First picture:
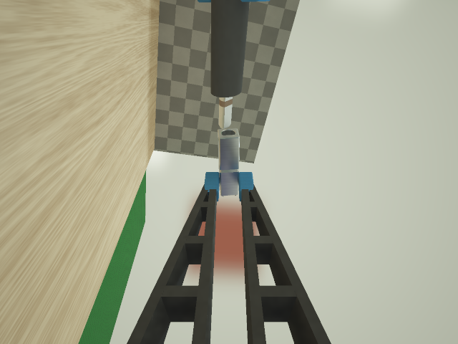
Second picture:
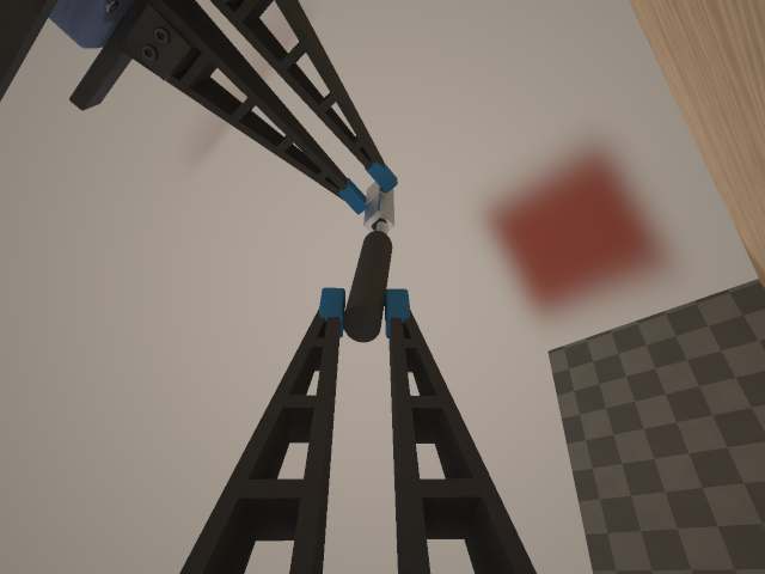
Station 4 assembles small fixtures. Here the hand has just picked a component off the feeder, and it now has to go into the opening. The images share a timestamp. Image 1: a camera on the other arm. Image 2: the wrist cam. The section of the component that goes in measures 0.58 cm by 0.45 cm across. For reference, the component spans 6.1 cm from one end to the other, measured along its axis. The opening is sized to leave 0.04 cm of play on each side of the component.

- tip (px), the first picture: [224, 126]
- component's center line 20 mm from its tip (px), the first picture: [226, 84]
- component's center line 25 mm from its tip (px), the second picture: [375, 258]

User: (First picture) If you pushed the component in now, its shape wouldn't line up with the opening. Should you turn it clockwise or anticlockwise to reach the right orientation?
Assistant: Turn it clockwise.

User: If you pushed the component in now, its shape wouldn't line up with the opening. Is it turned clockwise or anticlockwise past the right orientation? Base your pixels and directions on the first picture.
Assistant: It's turned anticlockwise past it.
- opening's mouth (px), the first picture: [228, 132]

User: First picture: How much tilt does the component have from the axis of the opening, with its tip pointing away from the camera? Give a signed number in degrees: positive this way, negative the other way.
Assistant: 4

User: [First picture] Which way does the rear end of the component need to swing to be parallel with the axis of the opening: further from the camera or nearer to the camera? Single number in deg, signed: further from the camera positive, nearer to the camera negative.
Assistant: 4
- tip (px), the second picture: [381, 226]
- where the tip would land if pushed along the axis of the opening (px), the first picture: [224, 133]
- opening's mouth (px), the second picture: [379, 225]
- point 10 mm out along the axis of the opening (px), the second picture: [378, 237]

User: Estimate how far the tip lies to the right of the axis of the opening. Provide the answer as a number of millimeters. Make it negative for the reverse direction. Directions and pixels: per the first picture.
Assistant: -1.7

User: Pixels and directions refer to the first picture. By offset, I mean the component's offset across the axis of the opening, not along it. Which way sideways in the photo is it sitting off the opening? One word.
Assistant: left

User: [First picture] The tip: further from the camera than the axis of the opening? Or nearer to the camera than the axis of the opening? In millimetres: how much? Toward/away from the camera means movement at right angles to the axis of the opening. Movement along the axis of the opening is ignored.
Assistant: nearer, 0.2 mm
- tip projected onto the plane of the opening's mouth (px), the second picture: [381, 222]

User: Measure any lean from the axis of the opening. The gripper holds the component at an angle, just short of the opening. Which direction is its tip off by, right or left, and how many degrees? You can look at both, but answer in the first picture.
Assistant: Left, 3 degrees
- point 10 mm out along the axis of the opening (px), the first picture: [228, 112]
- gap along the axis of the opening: 3.2 mm
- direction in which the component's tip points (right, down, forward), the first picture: [-0.05, 0.75, 0.65]

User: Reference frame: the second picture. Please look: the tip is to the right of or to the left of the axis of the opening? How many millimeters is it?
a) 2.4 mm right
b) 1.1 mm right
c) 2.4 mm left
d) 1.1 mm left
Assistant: b

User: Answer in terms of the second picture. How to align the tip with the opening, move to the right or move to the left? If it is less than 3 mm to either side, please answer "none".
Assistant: none
